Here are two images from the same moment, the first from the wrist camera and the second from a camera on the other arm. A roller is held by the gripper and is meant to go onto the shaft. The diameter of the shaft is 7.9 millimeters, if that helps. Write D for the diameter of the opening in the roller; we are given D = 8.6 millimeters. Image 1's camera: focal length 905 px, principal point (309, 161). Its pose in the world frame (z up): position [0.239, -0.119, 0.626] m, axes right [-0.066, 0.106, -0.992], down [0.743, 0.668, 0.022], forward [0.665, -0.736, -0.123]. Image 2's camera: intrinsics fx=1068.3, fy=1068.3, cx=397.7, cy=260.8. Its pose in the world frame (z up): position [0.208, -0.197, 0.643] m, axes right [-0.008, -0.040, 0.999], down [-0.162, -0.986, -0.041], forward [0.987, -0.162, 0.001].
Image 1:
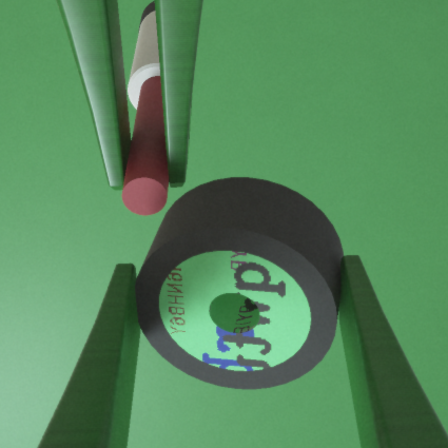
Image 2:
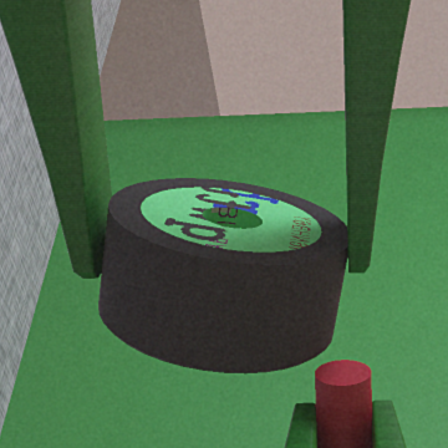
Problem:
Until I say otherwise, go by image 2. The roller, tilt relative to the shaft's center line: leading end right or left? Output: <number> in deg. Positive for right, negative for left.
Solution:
-11

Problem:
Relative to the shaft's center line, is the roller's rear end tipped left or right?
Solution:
Right

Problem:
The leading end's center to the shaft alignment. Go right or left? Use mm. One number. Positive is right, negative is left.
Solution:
+17.4

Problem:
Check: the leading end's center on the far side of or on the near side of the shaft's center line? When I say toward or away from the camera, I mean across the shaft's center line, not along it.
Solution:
Far side

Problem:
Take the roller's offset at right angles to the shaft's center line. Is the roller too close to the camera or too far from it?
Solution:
Too far

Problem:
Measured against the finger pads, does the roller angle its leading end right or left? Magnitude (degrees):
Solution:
11° left

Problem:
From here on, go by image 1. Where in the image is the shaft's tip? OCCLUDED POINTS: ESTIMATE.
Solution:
(144, 196)

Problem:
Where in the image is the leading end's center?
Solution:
(250, 255)

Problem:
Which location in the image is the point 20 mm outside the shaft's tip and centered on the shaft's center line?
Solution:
(135, 265)

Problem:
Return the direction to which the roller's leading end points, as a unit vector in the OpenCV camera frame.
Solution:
[0.11, -0.50, 0.86]

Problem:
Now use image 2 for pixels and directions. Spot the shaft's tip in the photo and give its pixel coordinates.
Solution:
(343, 372)

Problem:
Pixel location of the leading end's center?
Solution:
(217, 320)

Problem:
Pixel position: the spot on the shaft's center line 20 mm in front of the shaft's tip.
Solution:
(339, 237)

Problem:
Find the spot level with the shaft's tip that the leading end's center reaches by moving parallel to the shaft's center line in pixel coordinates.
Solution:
(219, 341)

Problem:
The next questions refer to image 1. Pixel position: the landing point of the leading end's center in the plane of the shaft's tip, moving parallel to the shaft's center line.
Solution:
(250, 244)

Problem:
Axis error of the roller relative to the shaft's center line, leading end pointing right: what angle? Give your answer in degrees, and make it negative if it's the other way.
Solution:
+11

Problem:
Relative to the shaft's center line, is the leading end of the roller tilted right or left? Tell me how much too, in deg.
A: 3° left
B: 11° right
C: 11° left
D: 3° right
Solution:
B
